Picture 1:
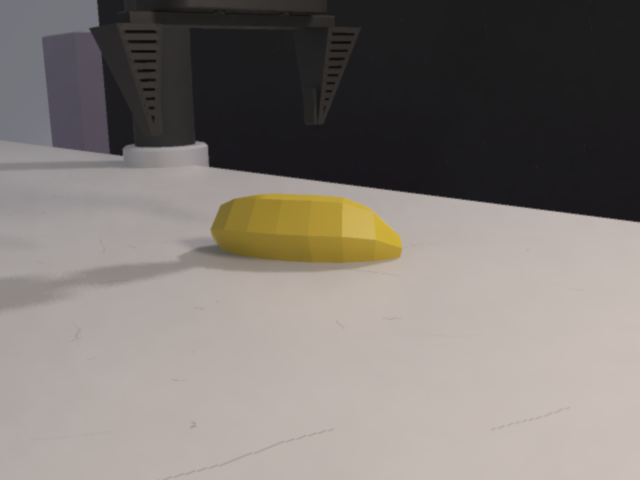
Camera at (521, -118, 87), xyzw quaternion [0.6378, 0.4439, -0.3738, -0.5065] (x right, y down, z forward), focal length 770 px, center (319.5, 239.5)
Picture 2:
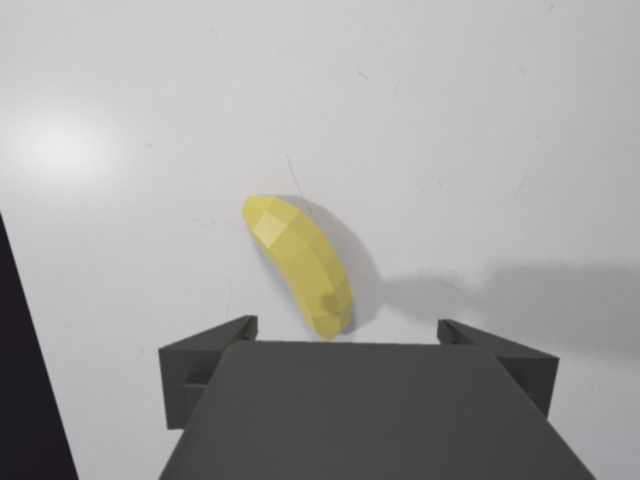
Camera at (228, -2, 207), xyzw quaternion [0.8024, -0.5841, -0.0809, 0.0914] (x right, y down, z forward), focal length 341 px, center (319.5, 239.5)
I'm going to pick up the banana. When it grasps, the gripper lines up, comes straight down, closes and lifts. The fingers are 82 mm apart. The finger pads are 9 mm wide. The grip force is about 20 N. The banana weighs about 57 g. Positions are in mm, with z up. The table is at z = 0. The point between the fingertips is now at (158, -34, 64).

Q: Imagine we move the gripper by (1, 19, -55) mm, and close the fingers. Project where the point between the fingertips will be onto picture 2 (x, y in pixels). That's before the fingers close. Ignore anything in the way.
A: (313, 271)

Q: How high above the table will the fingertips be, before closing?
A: 8 mm

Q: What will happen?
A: It's held firmly, and lifts cleanly.

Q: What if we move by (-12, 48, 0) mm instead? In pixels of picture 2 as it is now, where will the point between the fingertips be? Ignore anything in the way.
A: (239, 318)

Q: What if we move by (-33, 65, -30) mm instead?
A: (214, 318)

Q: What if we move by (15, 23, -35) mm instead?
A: (312, 257)

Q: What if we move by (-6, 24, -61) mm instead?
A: (302, 276)

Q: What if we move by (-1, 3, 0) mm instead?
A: (340, 325)

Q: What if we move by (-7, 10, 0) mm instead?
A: (321, 333)

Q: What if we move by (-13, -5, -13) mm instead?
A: (346, 338)

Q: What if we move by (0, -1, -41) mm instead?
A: (344, 291)
